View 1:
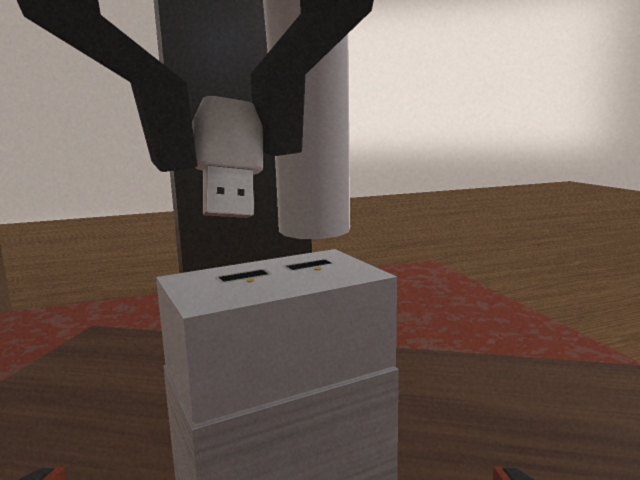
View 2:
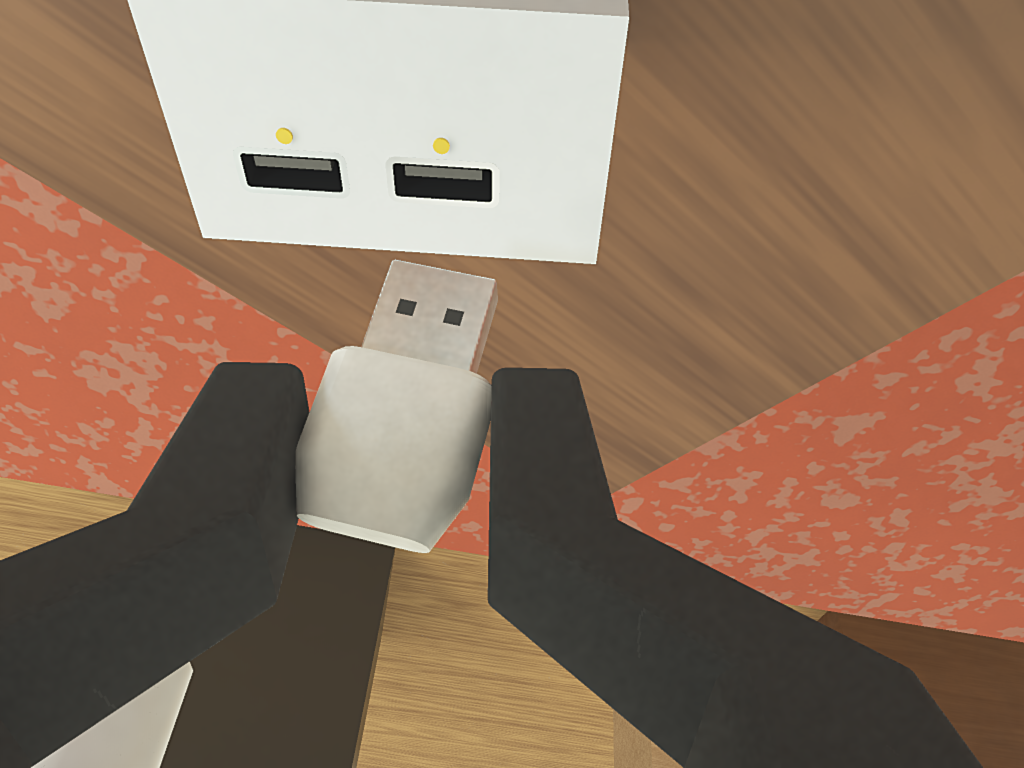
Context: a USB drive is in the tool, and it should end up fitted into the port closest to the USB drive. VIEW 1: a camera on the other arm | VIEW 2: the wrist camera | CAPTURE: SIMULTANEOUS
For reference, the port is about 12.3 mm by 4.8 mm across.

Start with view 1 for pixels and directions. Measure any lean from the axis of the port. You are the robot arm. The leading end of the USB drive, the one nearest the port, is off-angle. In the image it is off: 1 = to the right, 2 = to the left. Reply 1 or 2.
2
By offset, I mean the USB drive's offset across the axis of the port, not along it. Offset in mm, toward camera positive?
-1 mm
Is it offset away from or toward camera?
Away
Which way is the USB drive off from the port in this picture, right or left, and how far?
Left, 3 mm
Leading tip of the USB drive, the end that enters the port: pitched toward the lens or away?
Toward the lens
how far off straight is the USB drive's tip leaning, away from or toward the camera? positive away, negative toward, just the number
-20°
